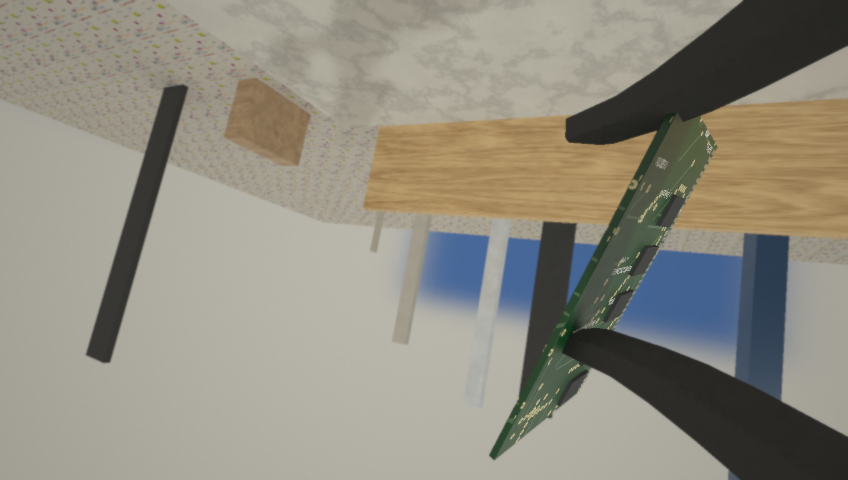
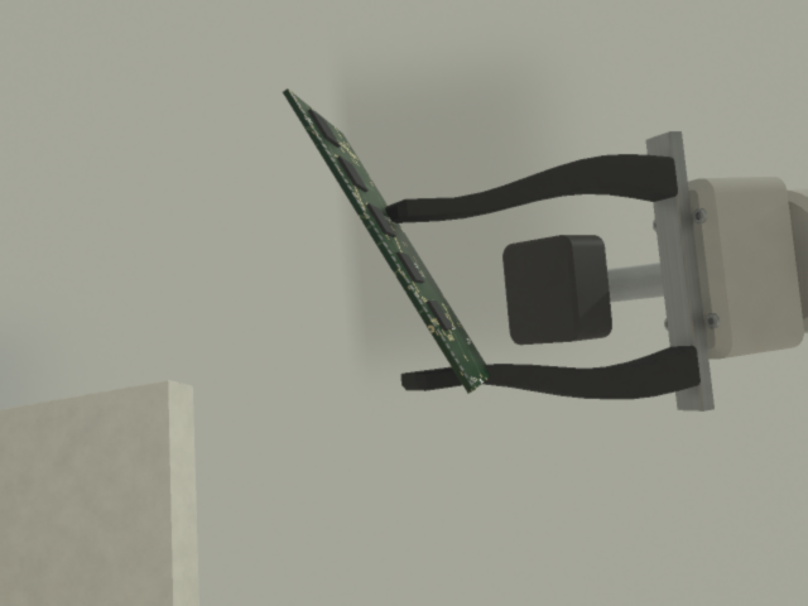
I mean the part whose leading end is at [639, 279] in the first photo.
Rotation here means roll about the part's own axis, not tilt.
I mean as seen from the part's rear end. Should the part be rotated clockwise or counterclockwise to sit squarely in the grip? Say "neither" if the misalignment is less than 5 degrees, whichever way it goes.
Counterclockwise

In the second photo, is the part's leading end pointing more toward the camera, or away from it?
Toward

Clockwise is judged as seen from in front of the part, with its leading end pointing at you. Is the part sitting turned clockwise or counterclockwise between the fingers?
Counterclockwise
